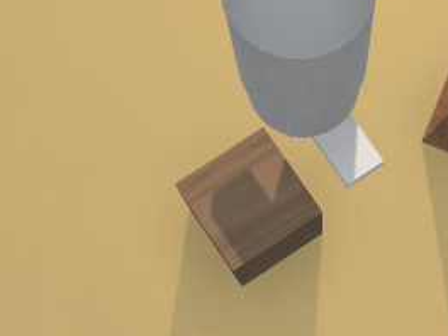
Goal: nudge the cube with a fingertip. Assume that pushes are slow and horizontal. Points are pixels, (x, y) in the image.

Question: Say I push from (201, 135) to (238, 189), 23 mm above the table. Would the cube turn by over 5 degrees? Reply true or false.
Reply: false
